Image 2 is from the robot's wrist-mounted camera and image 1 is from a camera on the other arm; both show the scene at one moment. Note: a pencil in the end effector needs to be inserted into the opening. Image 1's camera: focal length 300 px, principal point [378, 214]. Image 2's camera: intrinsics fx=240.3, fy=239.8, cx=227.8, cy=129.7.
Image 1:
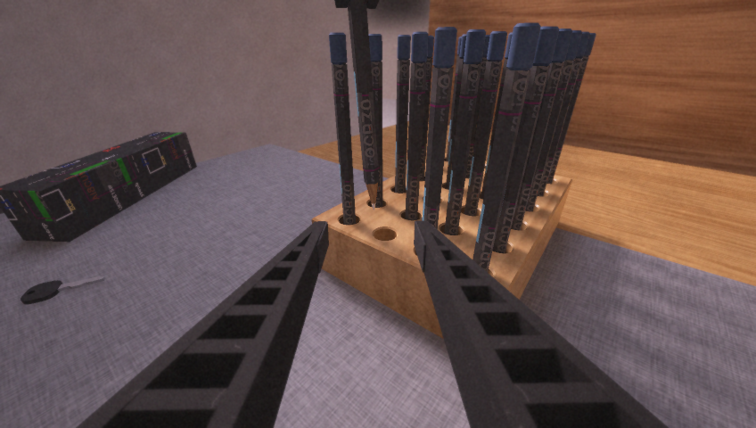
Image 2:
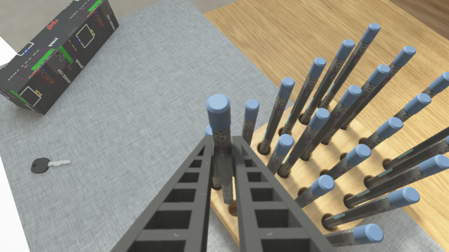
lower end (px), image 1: [374, 209]
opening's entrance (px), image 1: [385, 233]
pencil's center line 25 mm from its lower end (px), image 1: [370, 169]
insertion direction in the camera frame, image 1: [0.01, 0.87, 0.49]
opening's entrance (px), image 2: [236, 208]
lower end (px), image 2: [229, 205]
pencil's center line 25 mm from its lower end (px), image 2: [228, 197]
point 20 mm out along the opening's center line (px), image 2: [237, 204]
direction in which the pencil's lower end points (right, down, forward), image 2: [0.03, 0.52, 0.85]
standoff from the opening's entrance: 18.7 mm
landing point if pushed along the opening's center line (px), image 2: [228, 209]
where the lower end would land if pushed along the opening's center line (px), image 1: [374, 235]
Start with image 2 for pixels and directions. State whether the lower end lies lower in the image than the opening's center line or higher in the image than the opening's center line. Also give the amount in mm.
0.7 mm lower
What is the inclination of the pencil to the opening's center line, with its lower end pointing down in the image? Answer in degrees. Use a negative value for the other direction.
3
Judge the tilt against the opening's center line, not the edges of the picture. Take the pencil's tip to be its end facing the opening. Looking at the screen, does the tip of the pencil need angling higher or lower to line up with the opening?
Higher
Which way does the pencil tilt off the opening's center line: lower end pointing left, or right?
right
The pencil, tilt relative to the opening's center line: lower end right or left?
right
